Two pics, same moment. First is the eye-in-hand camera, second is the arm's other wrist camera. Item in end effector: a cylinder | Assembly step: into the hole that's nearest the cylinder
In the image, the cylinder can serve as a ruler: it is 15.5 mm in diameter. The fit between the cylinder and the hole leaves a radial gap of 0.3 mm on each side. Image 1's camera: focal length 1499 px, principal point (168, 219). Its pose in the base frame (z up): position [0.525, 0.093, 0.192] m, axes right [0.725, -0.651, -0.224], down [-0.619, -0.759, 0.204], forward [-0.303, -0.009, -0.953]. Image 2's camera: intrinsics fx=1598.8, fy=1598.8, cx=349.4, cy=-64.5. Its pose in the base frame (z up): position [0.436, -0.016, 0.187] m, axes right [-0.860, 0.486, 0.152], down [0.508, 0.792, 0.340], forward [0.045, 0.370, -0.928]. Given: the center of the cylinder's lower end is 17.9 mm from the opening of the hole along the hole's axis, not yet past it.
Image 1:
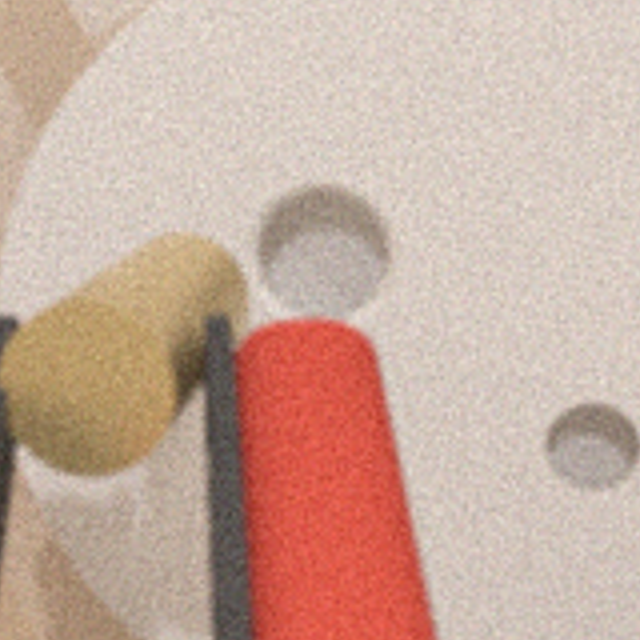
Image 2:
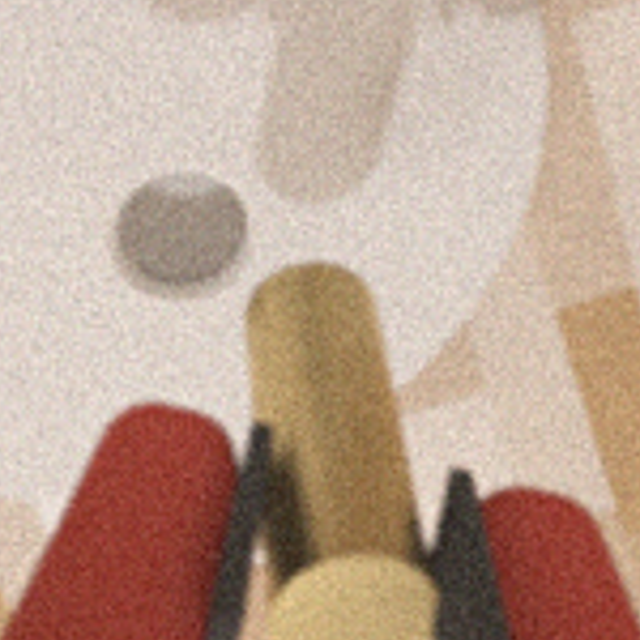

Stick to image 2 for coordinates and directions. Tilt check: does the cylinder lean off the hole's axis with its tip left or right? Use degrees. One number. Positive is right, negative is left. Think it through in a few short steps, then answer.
Tip at (311, 317)
30 mm back along its center line: (338, 512)
If it were straight, that would be at (351, 492)
The difference has a component of 15.3 px left
At about 10.4 px/mm, that's 15.3 / 10.4 = 1.5 mm
Its back end leans asin(1.5 / 30) = 3° that way, so its tip points right
Answer: 3
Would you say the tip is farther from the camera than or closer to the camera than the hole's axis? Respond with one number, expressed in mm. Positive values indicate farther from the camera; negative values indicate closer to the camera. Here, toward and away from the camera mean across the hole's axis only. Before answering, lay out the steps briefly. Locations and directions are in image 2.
Image 2: tip at (311, 317), hole at (183, 233)
Image 1: tip at (182, 300), hole at (320, 258)
Let g be the gap along the axis, d the offset away from image 2's camera, and s the offset to the right in image 2
s ≈ 13.0 mm
In image 2 it looks 11.1 mm out along the axis: 0.51 g + 0.86 d - 0.06 s = 11.1
In image 1 it looks 11.7 mm out along the axis: 0.26 g - 0.67 d + 0.7 s = 11.7
Solving: g = 18.0 mm, d = 3.1 mm
Answer: 3.1
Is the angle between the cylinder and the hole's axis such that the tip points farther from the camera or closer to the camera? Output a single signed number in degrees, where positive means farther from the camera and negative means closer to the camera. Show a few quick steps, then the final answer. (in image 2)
Tip at (311, 317)
30 mm back along its center line: (338, 512)
If it were straight, that would be at (351, 492)
The difference has a component of 17.2 px farther from the camera
At about 8.39 px/mm, that's 17.2 / 8.39 = 2.1 mm
Its back end leans asin(2.1 / 30) = 4° that way, so its tip points closer to the camera
Answer: -4
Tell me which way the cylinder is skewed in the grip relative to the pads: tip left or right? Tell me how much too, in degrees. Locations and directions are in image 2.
12 degrees left
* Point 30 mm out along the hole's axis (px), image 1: (284, 324)
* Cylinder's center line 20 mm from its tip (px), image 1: (144, 335)
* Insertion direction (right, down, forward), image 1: [0.22, -0.20, 0.95]
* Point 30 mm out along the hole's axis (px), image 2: (199, 380)
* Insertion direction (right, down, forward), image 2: [-0.15, -0.34, 0.93]
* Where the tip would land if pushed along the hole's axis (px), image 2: (292, 236)
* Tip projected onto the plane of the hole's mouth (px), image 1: (213, 263)
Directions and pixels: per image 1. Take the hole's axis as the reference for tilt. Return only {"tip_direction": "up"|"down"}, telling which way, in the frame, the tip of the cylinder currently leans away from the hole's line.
{"tip_direction": "down"}
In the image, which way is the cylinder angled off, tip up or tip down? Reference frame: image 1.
Tip down
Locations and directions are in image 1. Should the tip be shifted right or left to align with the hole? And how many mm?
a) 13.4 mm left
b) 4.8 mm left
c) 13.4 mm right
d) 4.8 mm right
c
